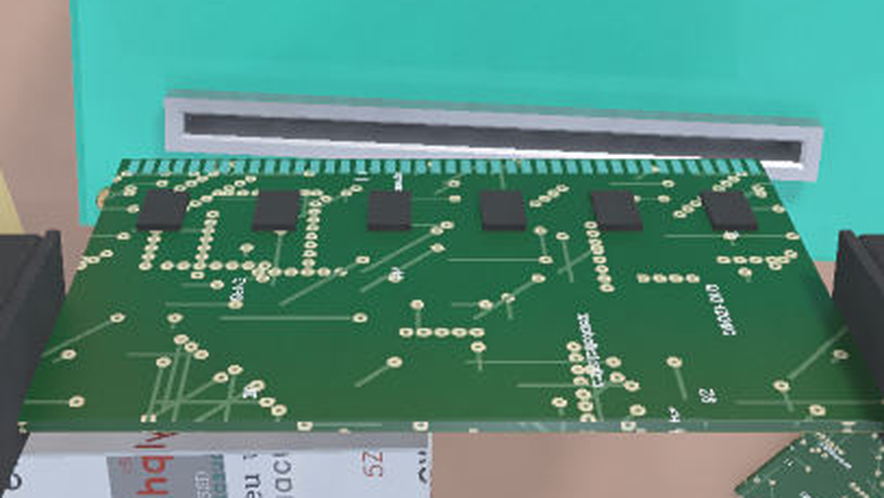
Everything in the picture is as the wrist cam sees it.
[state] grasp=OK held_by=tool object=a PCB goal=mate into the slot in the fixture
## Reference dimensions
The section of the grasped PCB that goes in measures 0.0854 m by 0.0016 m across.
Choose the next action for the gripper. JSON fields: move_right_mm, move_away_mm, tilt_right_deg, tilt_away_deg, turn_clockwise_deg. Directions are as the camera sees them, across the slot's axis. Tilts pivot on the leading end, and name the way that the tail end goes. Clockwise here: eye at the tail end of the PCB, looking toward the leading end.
{"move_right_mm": 6.9, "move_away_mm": 0.4, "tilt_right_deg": -2, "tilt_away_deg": -4, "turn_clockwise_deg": 2}
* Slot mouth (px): (490, 139)
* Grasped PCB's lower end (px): (440, 163)
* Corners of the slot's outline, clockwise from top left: (186, 114), (799, 143), (796, 164), (186, 135)
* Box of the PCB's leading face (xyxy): [137, 158, 743, 168]
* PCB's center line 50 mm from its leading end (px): (455, 412)
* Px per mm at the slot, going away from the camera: 6.5
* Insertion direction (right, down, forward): [0.04, -0.31, 0.95]
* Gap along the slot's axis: 8.6 mm
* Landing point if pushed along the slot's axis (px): (441, 137)
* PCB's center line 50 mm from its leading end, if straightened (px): (435, 380)
